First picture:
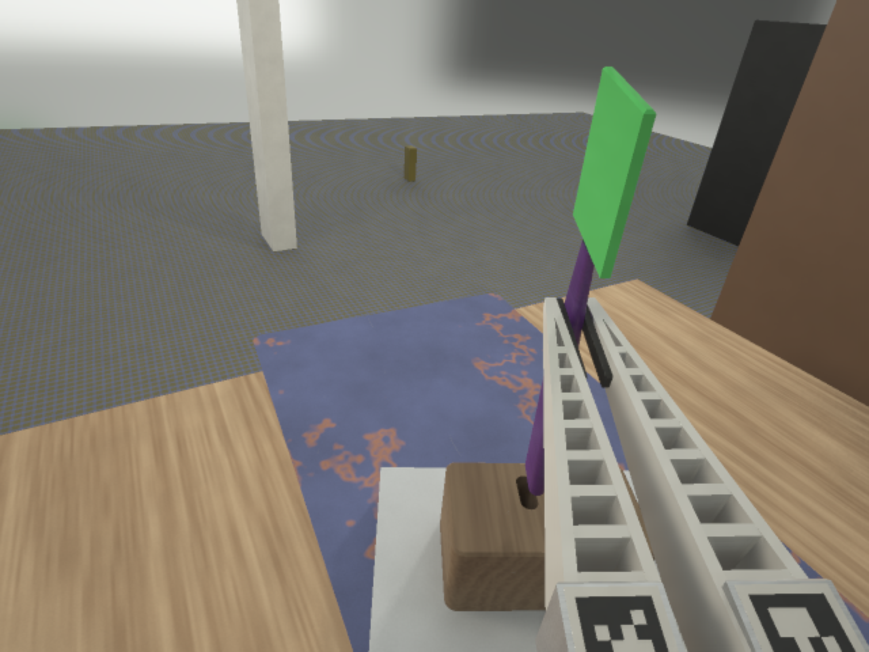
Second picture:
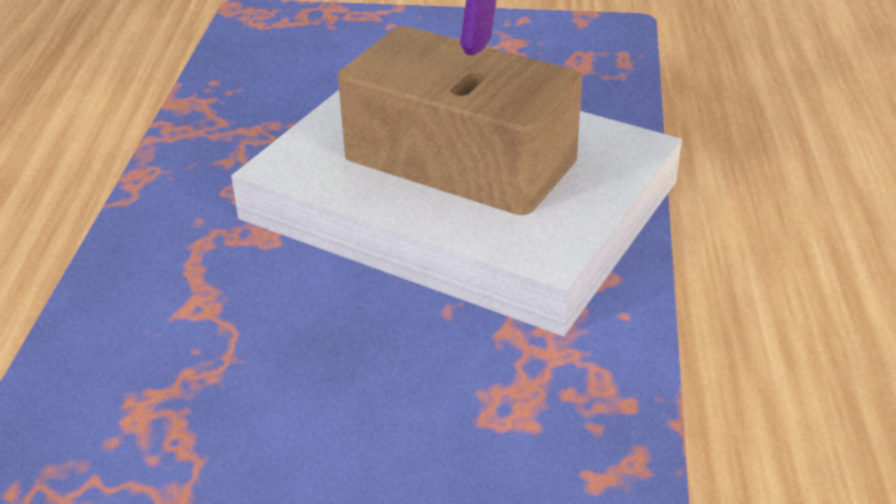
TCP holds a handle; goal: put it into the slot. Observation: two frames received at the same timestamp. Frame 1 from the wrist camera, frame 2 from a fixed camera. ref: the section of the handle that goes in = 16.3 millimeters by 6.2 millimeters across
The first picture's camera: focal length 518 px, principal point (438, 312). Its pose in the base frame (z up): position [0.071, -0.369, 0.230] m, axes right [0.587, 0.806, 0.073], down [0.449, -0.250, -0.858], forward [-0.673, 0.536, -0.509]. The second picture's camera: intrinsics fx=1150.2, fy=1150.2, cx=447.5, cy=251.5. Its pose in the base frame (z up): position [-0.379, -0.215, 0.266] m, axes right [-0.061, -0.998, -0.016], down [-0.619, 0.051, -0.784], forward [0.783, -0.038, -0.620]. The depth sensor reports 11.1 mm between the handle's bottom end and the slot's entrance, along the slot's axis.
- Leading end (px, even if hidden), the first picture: (533, 482)
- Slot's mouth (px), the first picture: (526, 492)
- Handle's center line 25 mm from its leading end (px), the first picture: (542, 445)
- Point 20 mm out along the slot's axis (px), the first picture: (534, 458)
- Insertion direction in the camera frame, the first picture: [-0.07, 0.86, 0.51]
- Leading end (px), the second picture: (473, 51)
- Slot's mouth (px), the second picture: (467, 84)
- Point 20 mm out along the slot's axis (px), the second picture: (467, 34)
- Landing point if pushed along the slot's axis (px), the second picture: (474, 78)
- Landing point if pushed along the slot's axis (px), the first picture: (528, 501)
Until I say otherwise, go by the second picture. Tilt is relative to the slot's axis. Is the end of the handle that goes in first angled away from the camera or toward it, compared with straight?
toward
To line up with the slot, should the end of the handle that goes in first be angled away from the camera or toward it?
away
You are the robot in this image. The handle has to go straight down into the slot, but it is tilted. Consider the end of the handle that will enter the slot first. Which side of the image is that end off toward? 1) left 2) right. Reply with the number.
1
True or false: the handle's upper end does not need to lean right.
true
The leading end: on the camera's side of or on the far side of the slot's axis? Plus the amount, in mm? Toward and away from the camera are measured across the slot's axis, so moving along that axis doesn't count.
4.0 mm to the far side
